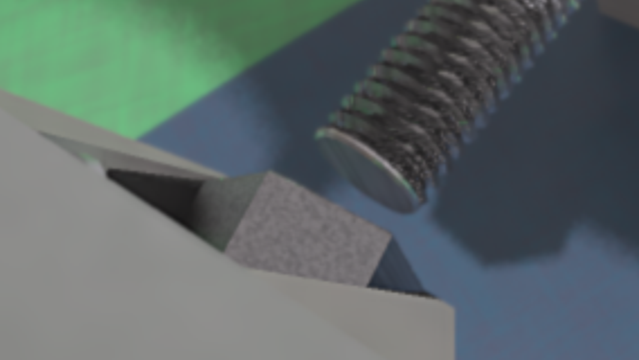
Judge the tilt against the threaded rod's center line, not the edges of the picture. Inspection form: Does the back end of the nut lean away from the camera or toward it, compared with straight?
The back end leans 7° toward the camera.

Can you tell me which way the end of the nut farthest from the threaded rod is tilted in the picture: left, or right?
Right

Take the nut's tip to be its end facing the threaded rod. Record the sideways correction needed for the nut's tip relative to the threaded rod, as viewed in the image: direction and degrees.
Right, 10°
